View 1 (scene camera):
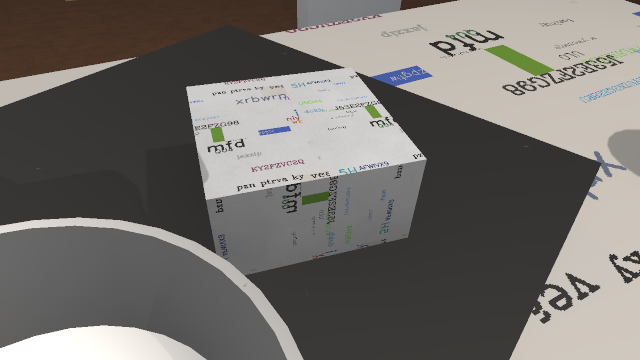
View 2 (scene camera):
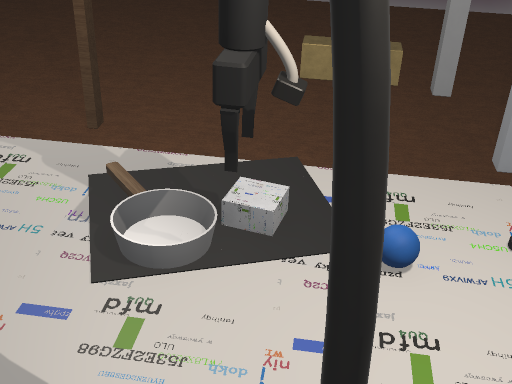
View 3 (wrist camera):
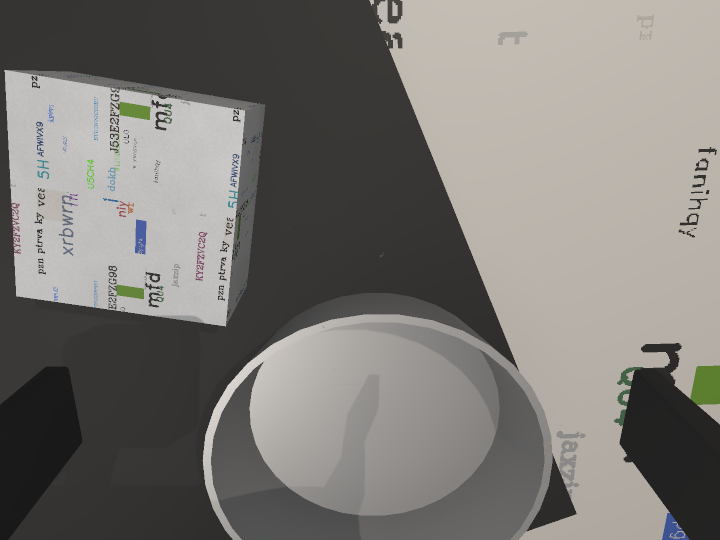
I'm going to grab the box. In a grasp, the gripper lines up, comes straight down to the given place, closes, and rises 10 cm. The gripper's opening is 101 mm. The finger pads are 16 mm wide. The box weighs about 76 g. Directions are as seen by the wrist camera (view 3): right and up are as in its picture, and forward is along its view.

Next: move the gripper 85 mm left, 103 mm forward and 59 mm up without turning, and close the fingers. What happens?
It's held firmly, and lifts cleanly.
